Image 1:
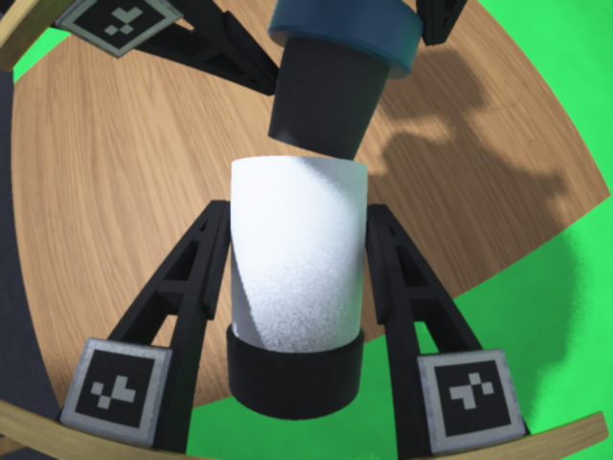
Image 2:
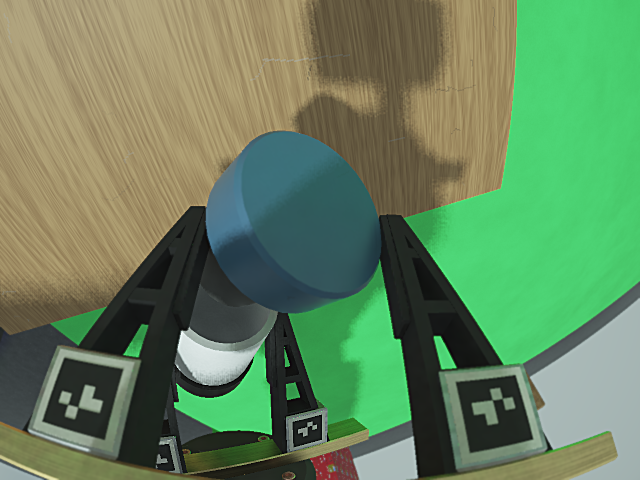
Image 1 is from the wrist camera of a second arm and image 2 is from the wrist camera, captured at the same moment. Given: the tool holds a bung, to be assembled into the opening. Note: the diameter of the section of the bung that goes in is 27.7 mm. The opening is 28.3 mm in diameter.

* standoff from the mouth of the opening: 6 mm
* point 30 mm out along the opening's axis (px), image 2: x=243, y=237
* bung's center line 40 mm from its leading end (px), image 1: x=352, y=9
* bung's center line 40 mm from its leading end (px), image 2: x=318, y=207
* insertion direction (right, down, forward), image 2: [-0.33, 0.59, 0.74]
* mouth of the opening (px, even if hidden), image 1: x=299, y=165

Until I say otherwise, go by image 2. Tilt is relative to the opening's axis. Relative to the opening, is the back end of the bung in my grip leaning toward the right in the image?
Yes
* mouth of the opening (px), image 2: x=224, y=298

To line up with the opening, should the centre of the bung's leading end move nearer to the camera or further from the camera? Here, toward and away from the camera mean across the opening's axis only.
nearer

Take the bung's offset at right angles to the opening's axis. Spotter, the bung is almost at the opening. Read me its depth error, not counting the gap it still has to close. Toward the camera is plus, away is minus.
-8 mm

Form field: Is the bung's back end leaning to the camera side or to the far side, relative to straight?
The back end leans 7° to the camera side.

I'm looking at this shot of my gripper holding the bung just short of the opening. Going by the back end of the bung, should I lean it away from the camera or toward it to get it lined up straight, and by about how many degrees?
Away from the camera, 7°
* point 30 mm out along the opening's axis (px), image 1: x=302, y=52
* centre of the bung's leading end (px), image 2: x=232, y=267
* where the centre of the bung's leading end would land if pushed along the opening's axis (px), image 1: x=310, y=168
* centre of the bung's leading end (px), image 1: x=310, y=147
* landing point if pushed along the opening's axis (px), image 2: x=229, y=277
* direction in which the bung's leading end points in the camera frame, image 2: [-0.60, 0.36, 0.71]

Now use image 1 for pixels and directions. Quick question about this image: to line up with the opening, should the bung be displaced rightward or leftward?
It should be displaced leftward.
